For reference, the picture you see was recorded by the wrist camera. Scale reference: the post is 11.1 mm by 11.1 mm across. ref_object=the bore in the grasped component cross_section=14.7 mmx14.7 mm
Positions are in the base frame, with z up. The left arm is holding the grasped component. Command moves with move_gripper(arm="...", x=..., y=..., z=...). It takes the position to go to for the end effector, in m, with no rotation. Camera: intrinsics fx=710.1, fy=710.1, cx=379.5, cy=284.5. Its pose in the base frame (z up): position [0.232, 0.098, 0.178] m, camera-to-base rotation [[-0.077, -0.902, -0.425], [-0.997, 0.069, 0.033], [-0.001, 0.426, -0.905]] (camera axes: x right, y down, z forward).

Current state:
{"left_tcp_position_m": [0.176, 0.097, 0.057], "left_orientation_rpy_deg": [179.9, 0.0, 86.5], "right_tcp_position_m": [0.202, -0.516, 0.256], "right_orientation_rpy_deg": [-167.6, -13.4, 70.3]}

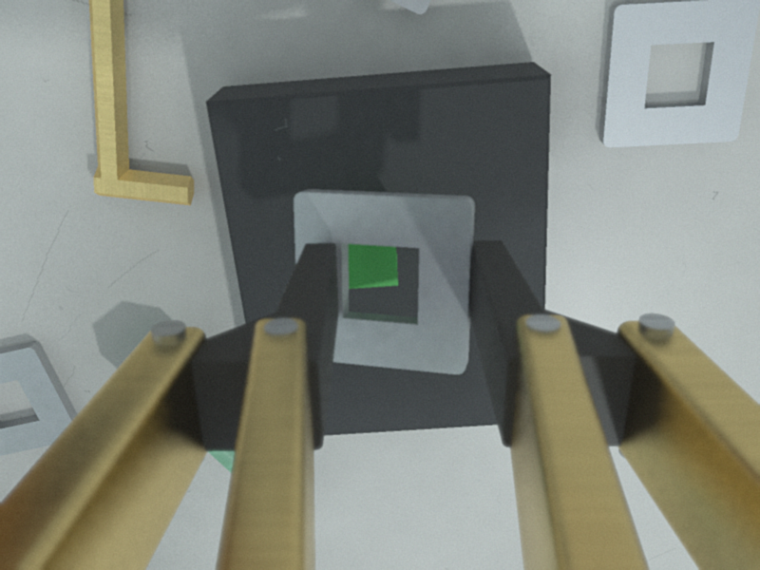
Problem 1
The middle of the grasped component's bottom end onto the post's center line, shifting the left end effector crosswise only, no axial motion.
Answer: move_gripper(arm="left", x=0.175, y=0.100, z=0.057)

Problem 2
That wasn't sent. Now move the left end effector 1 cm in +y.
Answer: move_gripper(arm="left", x=0.176, y=0.107, z=0.057)
